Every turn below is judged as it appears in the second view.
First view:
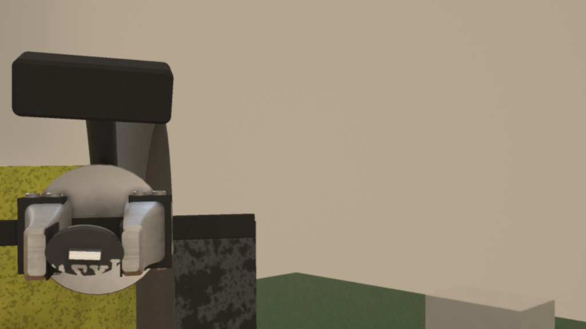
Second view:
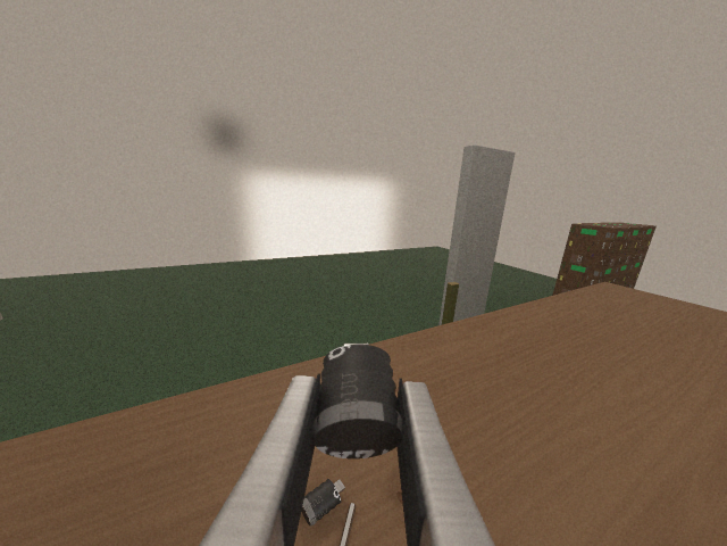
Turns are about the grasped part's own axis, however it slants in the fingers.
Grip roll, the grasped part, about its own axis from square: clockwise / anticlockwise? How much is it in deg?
Anticlockwise, 5 degrees
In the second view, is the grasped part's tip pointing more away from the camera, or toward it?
Away
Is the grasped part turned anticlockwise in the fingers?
Yes
